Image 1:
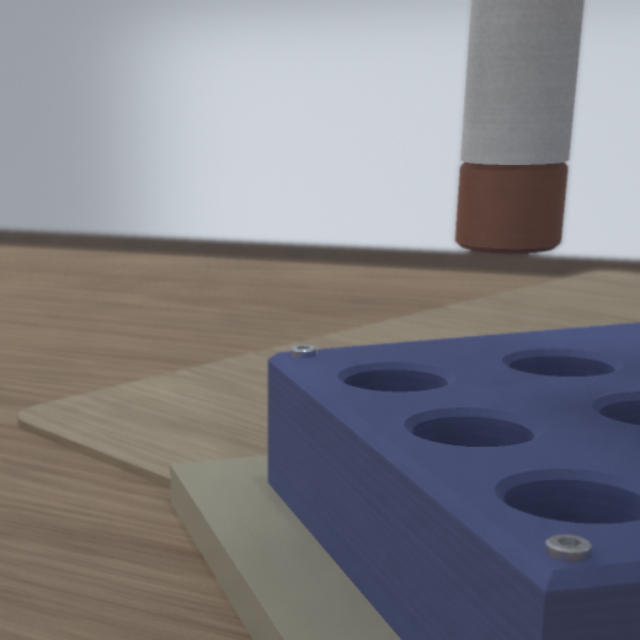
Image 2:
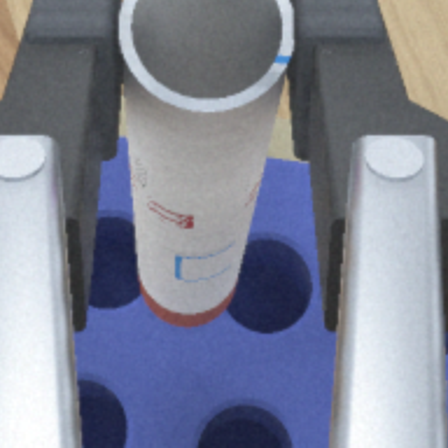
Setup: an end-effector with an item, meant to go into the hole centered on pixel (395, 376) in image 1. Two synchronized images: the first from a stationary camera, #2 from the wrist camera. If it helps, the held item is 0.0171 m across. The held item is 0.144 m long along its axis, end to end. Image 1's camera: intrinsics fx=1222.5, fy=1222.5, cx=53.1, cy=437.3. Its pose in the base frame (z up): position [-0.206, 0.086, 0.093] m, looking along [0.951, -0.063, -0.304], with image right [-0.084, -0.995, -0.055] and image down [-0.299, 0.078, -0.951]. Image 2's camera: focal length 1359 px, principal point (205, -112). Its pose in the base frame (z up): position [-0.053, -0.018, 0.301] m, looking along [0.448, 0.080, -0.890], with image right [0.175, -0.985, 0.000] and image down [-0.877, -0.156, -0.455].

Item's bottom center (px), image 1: (506, 247)
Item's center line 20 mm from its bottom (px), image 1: (516, 125)
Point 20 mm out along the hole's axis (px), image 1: (399, 264)
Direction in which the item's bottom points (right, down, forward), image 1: [0.03, 0.95, 0.30]
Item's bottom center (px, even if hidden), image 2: (187, 278)
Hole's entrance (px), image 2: (108, 261)
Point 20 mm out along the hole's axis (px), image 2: (101, 237)
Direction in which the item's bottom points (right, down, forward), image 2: [-0.03, 0.45, 0.89]
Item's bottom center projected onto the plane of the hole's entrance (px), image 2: (188, 301)
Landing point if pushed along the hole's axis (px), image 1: (499, 376)
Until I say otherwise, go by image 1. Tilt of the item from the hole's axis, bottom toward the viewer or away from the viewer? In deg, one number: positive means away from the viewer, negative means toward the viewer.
-0.8
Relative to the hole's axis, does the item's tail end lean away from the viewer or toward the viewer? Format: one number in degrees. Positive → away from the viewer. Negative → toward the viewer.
+0.8
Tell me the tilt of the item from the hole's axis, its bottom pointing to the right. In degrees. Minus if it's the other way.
-1.3
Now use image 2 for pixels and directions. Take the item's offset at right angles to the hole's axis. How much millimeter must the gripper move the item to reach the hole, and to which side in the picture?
15.7 mm to the left
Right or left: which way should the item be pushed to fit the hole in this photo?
It should be pushed to the left.
